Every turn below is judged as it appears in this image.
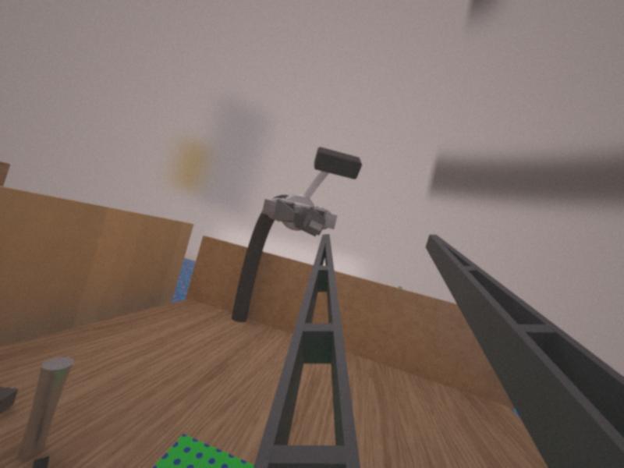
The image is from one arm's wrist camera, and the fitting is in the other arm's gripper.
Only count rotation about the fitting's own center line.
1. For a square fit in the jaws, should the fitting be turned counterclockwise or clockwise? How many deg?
13 degrees counterclockwise
